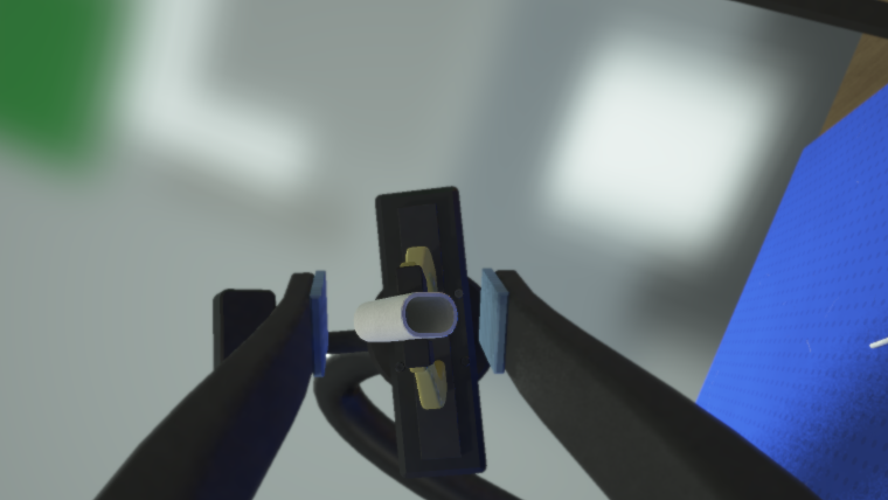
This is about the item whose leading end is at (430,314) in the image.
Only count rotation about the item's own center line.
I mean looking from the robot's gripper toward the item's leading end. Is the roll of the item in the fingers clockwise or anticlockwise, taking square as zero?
anticlockwise

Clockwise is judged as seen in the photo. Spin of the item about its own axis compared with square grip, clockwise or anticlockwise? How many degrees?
clockwise, 2 degrees
